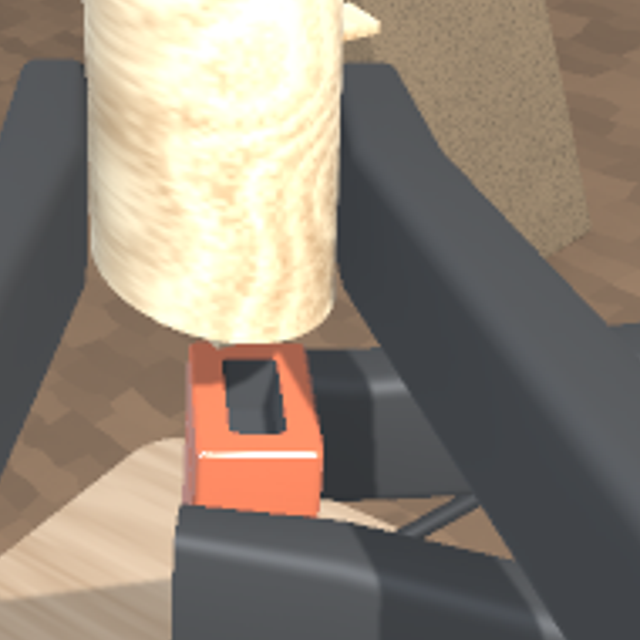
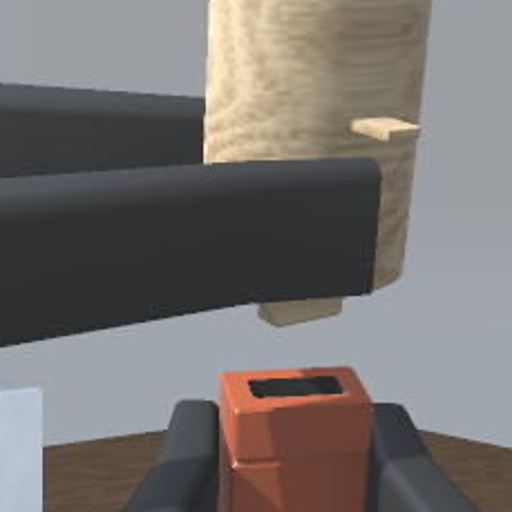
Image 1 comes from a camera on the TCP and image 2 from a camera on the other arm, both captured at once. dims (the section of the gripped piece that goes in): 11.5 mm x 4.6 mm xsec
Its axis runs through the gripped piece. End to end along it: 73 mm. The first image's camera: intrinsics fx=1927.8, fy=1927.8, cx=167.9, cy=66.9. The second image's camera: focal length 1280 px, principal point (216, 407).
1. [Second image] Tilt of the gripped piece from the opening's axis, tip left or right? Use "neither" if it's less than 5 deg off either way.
neither
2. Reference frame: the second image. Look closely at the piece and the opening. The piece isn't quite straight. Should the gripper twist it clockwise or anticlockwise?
clockwise
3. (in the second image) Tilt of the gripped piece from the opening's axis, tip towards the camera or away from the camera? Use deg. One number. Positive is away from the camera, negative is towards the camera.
-3
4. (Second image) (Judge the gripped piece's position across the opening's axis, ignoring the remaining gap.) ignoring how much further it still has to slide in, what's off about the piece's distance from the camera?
it's too far
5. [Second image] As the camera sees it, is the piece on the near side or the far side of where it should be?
the far side
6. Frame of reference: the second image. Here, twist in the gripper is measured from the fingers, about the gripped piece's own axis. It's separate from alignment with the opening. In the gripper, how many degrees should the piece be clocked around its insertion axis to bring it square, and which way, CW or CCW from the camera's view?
26° CW
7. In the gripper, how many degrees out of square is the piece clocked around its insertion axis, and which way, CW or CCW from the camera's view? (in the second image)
26° CCW
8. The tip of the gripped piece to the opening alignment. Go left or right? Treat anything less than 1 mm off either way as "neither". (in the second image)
neither
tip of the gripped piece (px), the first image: (210, 317)
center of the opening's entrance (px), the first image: (253, 395)
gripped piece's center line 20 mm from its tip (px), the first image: (209, 138)
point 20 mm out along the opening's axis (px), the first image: (263, 225)
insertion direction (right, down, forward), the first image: [-0.03, 0.90, 0.44]
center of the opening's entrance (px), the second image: (295, 386)
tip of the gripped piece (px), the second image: (299, 316)
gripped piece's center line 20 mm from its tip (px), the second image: (310, 175)
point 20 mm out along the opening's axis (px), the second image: (302, 250)
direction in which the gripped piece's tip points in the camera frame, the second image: [-0.04, 0.91, 0.42]
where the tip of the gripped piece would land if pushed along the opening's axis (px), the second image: (296, 372)
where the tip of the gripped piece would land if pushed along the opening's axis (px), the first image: (207, 388)
